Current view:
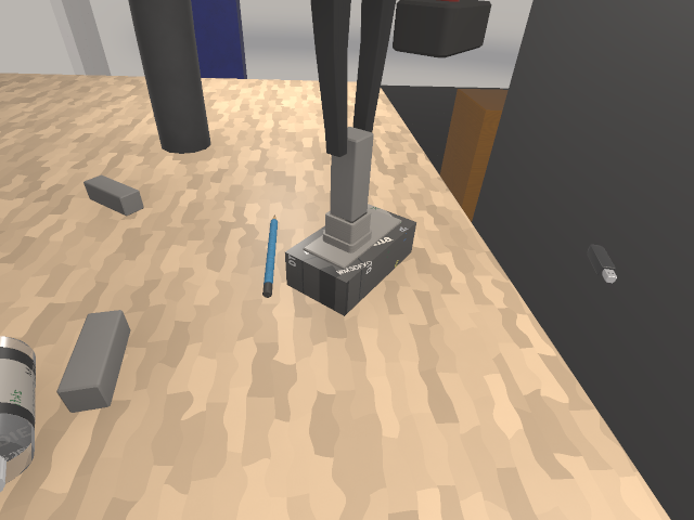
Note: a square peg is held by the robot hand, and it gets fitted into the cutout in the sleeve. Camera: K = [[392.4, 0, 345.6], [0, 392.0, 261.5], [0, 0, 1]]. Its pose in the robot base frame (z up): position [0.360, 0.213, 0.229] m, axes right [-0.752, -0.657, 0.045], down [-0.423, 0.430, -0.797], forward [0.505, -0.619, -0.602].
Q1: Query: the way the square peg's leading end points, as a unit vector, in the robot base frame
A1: [0.00, 0.00, -1.00]
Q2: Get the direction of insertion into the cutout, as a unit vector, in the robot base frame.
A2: [0.00, 0.00, -1.00]
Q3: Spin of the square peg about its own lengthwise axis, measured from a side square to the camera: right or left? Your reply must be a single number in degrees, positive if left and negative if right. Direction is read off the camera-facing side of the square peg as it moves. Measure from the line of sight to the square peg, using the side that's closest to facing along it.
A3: 34
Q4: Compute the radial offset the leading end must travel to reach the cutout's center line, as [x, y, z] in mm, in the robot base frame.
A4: [-0.1, 0.0, 0.0]
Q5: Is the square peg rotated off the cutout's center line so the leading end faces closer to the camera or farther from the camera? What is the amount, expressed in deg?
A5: 0°
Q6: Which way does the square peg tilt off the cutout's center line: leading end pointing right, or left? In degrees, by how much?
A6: 0°
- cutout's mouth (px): [348, 213]
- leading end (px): [348, 212]
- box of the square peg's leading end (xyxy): [330, 204, 366, 222]
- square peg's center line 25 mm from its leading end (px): [350, 185]
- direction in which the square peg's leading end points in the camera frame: [-0.04, 0.80, 0.60]
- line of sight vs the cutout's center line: 60°
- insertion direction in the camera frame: [-0.04, 0.80, 0.60]
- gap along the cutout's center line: 0.0002 m
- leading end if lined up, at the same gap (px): [348, 212]
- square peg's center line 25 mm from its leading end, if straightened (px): [350, 185]
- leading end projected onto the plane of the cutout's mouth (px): [348, 213]
